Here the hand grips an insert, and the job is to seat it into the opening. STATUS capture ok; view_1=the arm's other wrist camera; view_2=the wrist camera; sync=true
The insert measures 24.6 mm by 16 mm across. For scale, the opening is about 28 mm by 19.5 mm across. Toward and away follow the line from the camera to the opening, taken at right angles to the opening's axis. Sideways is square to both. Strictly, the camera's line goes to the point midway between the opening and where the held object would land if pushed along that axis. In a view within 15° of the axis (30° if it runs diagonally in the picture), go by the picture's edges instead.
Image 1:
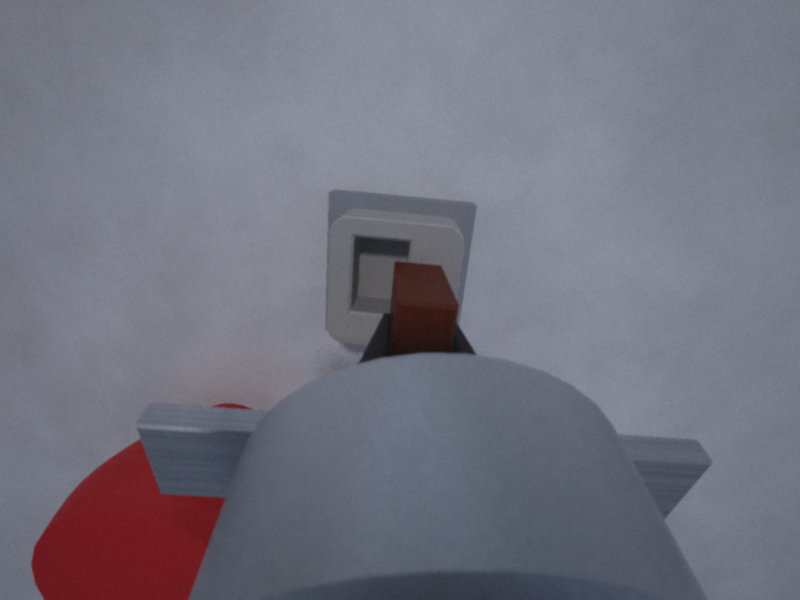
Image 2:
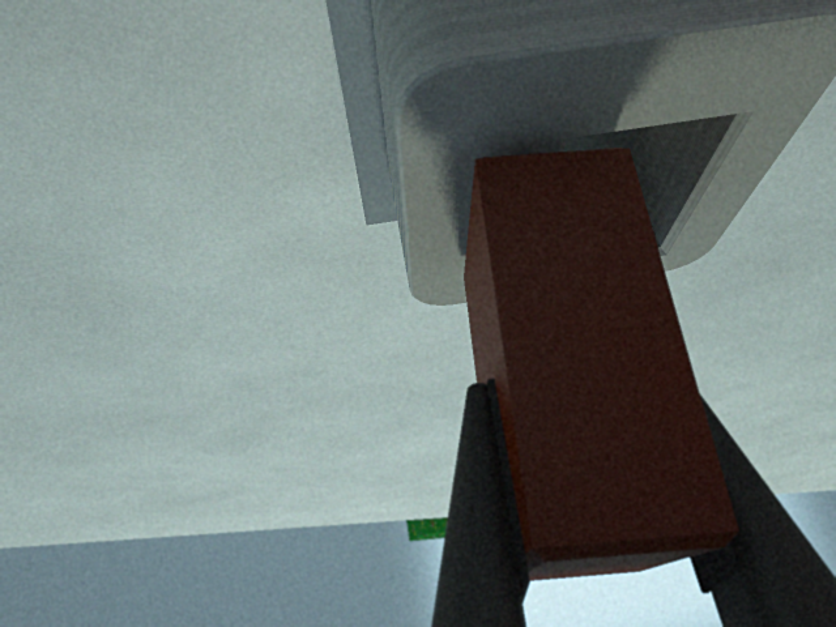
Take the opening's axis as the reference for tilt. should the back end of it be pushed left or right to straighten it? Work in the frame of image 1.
left

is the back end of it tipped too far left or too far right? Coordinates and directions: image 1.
right

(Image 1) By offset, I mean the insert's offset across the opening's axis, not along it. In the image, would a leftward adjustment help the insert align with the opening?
Yes

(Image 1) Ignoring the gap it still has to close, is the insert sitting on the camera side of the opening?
No
